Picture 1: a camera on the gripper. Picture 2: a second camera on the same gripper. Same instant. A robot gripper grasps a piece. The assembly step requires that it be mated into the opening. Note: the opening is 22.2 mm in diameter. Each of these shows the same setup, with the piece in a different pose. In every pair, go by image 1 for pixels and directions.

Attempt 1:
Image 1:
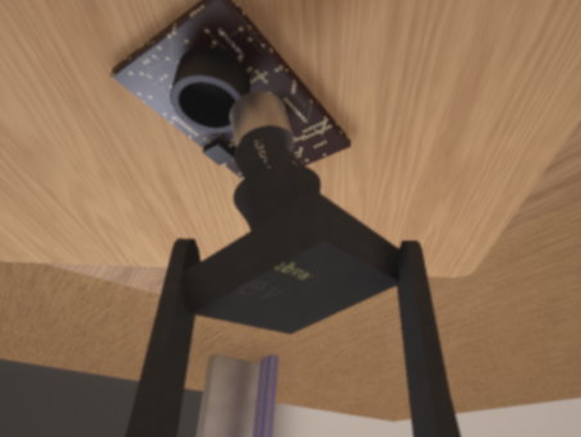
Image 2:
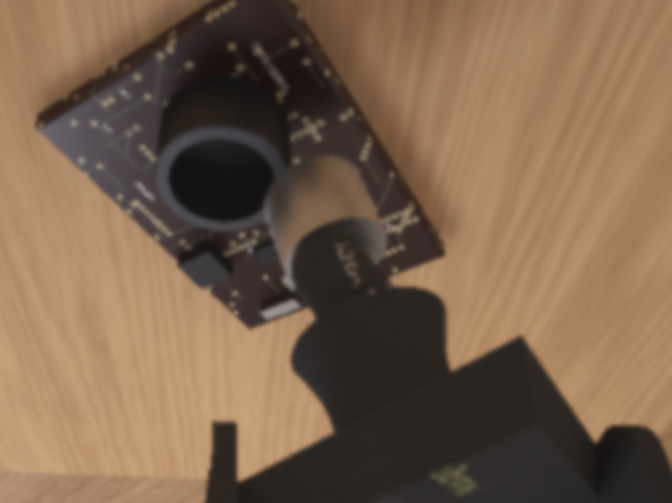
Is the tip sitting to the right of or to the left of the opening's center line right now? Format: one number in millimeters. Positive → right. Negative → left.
+17.5
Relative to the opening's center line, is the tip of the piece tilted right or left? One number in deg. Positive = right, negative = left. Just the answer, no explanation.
-16
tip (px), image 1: (257, 112)

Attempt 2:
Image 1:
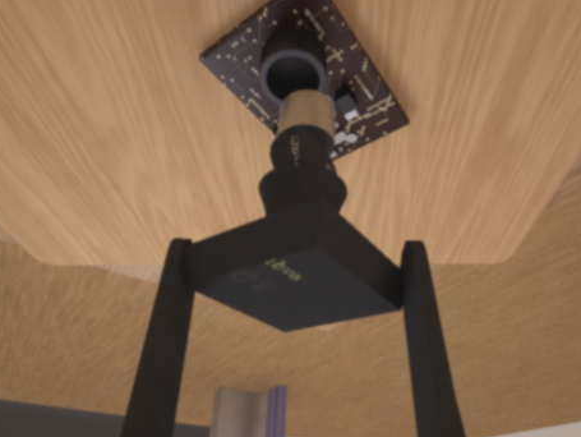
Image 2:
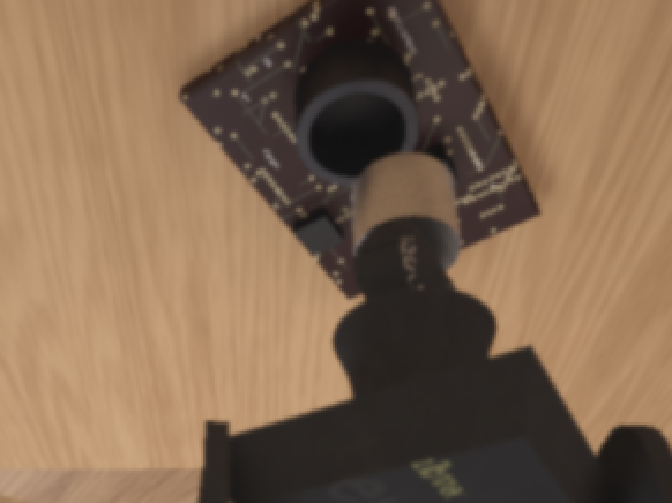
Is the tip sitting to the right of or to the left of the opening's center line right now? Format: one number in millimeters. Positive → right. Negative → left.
+6.3
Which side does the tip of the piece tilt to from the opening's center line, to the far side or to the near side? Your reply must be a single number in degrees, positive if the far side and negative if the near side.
-4
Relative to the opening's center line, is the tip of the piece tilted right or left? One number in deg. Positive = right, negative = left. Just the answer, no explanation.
+1
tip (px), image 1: (307, 110)

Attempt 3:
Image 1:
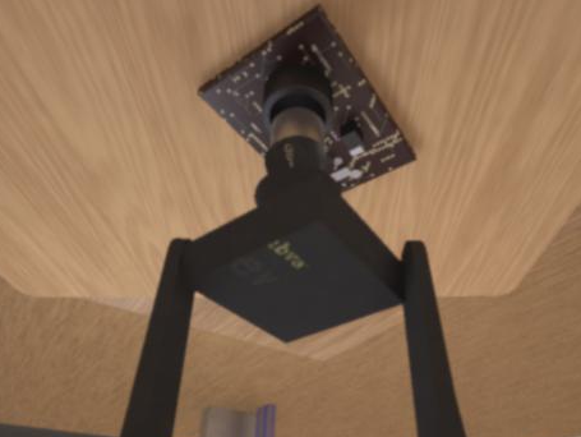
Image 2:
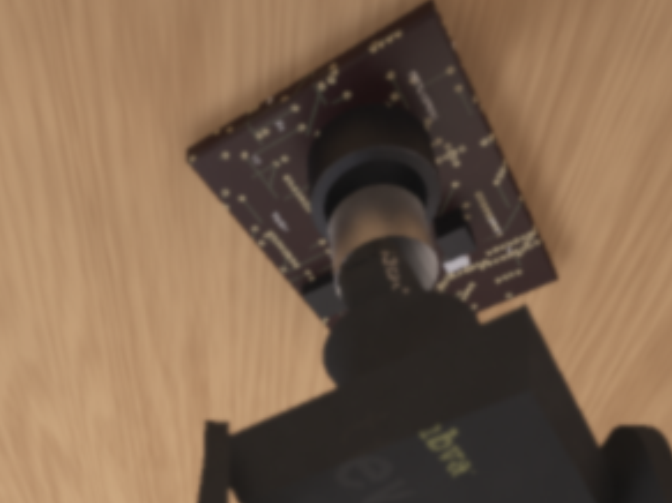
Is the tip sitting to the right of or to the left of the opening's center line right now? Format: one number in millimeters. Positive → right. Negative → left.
+0.2
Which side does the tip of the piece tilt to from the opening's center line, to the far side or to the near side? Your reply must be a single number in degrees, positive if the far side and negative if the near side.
+3
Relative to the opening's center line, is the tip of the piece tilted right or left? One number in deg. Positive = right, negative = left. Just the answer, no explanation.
-1
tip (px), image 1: (297, 129)
